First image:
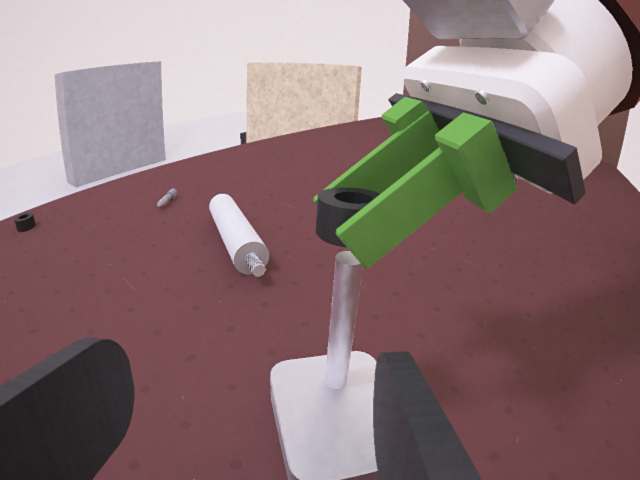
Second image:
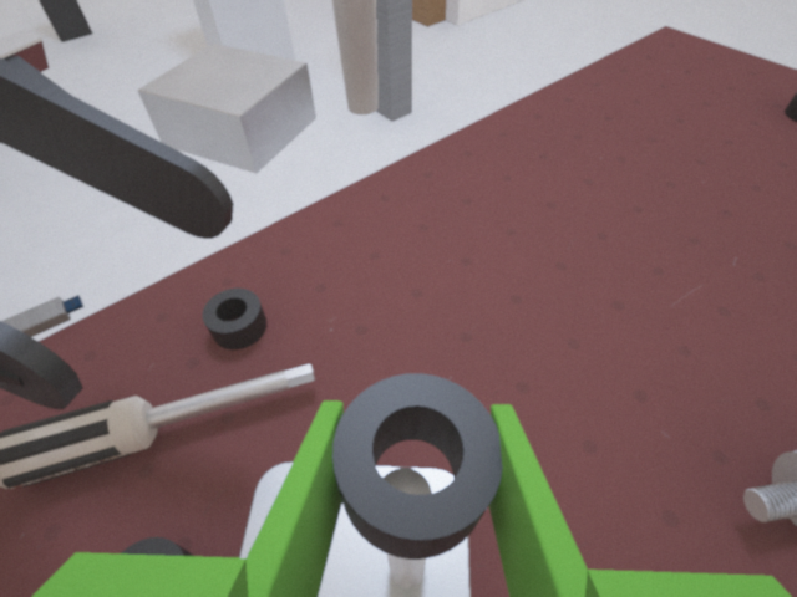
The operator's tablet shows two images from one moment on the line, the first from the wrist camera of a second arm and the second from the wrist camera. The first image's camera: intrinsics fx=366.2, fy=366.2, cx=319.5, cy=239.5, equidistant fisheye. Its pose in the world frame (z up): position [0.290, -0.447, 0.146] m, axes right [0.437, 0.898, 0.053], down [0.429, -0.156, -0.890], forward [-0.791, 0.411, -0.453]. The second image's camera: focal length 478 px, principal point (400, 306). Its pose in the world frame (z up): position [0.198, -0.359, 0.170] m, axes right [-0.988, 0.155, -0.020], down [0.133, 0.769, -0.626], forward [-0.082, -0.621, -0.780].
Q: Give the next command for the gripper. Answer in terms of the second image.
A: Tilt the held ring's upper end 3° left, pivoting on its lower end. Move the held ring 2 mm left. Then slide it straight on.
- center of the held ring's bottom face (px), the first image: (350, 233)
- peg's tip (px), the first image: (349, 257)
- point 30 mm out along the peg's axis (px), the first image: (358, 176)
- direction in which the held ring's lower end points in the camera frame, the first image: [-0.05, 0.91, 0.41]
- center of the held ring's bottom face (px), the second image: (413, 478)
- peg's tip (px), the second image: (404, 495)
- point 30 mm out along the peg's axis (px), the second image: (400, 421)
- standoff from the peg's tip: 9 mm
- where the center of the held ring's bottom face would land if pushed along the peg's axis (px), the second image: (413, 495)
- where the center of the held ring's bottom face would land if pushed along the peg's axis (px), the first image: (348, 255)
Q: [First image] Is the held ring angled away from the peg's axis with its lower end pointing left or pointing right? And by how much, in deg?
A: 0°
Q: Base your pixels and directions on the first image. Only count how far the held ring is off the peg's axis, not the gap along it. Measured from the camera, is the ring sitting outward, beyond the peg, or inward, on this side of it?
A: Outward
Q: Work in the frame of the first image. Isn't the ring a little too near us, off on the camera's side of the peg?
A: No
